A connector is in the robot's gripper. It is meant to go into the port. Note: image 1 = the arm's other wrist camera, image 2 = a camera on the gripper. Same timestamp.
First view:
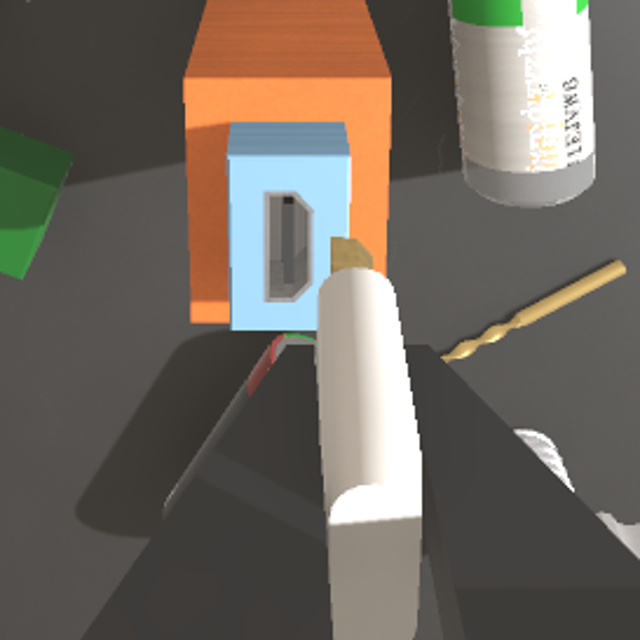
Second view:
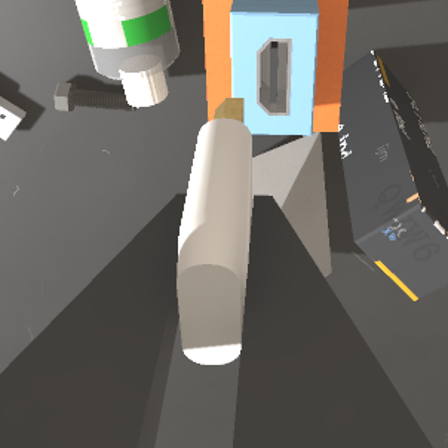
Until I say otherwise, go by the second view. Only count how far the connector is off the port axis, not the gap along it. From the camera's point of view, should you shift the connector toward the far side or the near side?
The near side

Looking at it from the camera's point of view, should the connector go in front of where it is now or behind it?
front

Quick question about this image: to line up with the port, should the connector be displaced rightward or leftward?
It should be displaced rightward.

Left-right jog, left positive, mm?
-6 mm

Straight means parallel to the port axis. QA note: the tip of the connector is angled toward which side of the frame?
Left

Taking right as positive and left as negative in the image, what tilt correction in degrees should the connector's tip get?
1.5°
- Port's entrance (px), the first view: (288, 247)
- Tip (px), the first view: (350, 293)
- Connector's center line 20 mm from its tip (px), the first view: (361, 421)
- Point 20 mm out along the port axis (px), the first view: (290, 346)
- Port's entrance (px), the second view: (273, 78)
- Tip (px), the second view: (230, 135)
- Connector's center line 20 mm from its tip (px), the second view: (220, 219)
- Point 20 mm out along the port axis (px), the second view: (270, 139)
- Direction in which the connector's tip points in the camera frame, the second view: [-0.02, -0.48, 0.88]
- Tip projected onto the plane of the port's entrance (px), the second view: (237, 91)
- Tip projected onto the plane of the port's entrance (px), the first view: (341, 227)

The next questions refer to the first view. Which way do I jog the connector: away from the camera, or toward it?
away

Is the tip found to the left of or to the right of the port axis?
Right

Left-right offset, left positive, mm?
-7 mm
